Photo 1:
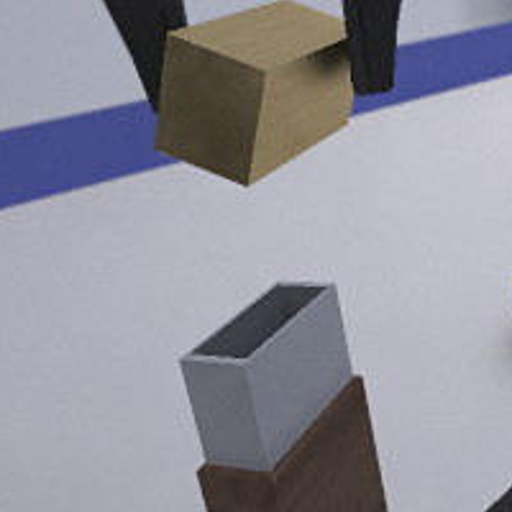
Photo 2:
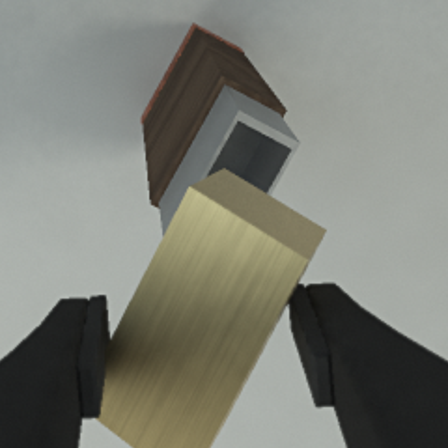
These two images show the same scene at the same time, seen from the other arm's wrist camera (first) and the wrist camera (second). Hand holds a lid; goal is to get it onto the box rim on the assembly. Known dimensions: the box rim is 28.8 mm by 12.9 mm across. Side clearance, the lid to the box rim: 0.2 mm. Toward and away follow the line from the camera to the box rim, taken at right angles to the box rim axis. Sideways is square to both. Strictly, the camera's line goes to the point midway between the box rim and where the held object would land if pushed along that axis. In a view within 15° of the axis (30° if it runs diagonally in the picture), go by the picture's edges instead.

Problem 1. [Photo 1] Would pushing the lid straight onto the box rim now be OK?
No. Tilt the lid's rear end 17.5° left and 14.7° away from the camera, pivoting on its leading end. Shift the lid 5.9 mm left and 2.5 mm toward the camera. Then slide it straight on.

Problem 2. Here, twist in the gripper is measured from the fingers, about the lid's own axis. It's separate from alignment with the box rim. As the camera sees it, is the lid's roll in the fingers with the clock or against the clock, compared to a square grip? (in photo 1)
with the clock

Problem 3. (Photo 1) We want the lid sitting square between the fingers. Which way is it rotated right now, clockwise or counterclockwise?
Right now it's rotated clockwise, by 33.1°.
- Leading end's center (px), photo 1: (259, 137)
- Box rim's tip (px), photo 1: (263, 318)
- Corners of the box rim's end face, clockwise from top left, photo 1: (178, 359), (278, 280), (335, 283), (243, 364)
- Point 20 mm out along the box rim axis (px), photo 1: (240, 216)
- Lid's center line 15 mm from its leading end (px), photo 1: (273, 58)
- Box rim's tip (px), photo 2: (231, 193)
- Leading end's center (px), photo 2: (224, 294)
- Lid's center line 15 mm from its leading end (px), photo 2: (198, 323)
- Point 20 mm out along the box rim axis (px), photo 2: (247, 237)
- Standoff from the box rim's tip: 32.7 mm
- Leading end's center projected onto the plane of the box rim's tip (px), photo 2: (202, 212)
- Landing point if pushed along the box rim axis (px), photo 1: (294, 304)

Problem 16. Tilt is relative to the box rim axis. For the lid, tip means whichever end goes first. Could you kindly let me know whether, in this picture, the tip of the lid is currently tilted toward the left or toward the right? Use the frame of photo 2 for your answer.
The tip is tilted toward the right.

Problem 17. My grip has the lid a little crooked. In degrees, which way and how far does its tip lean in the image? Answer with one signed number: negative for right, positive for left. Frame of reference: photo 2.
-15.7°

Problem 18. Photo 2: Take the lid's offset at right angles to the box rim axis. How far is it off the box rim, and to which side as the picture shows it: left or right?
6.1 mm to the left
